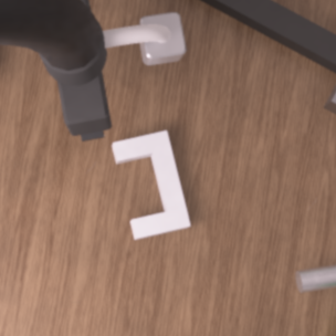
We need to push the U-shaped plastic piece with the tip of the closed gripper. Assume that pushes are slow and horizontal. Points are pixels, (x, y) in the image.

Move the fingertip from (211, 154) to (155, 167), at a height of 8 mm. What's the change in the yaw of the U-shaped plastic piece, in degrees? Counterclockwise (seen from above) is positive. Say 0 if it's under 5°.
12
